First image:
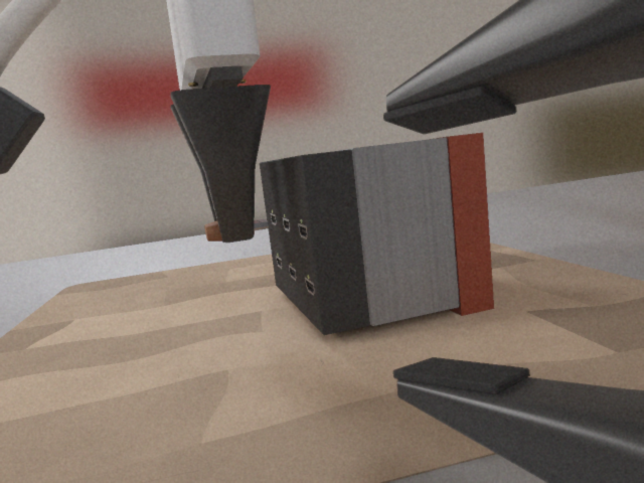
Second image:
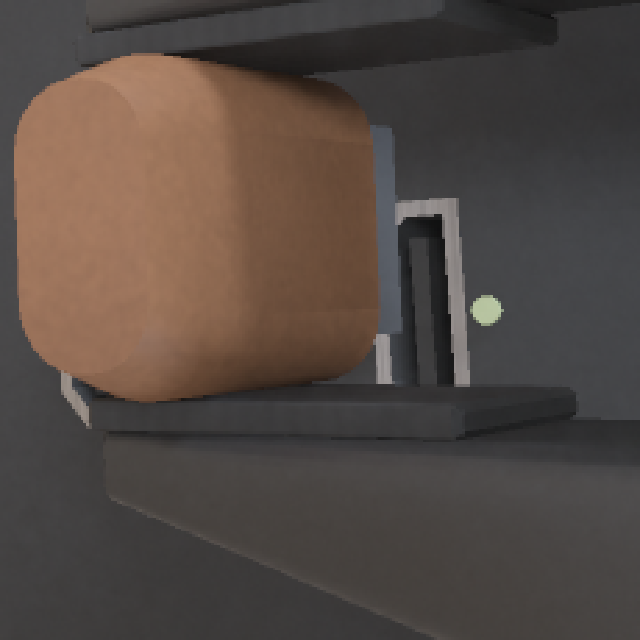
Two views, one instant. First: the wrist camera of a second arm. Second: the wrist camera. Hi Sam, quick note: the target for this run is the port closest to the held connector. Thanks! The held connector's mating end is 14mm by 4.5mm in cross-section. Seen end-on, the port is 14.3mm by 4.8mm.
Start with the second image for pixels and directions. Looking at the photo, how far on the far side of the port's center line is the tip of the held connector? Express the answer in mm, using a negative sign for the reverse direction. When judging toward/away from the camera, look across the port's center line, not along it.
-1.2

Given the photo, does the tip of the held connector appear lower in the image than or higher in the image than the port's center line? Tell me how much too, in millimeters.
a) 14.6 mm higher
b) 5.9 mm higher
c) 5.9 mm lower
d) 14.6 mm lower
b

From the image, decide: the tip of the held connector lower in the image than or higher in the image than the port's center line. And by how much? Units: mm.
higher, 5.9 mm

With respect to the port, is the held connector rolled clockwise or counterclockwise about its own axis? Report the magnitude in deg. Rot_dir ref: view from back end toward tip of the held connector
clockwise, 1 degree
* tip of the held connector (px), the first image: [266, 223]
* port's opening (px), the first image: [286, 224]
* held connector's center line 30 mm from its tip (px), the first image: [214, 231]
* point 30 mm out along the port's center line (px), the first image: [234, 232]
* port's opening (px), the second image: [418, 313]
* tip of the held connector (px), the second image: [368, 231]
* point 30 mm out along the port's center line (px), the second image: [207, 326]
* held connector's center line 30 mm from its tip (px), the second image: [128, 227]
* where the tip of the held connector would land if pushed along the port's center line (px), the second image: [431, 232]
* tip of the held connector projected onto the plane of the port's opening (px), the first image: [283, 221]
